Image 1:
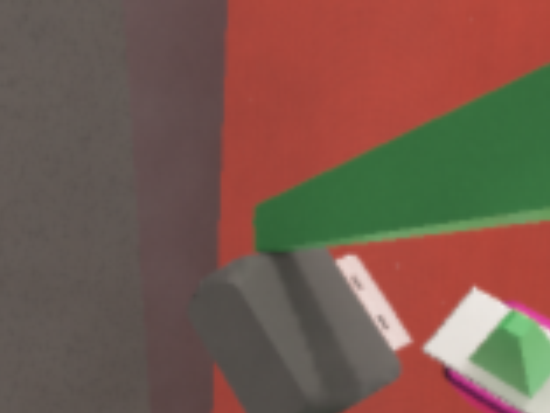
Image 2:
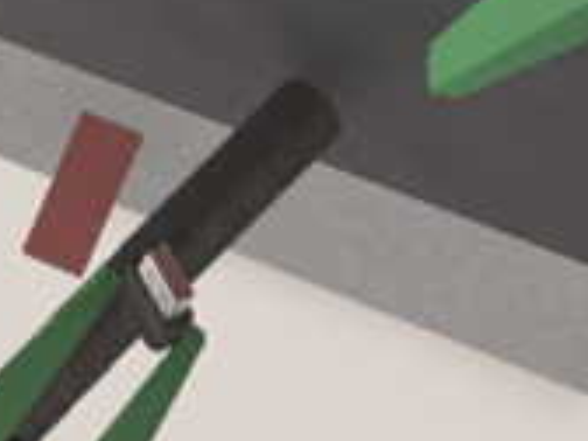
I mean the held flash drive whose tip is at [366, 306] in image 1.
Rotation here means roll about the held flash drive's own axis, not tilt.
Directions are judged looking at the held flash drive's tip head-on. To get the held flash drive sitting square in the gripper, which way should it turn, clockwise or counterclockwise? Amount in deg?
27.2° counterclockwise
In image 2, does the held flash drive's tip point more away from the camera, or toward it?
Toward
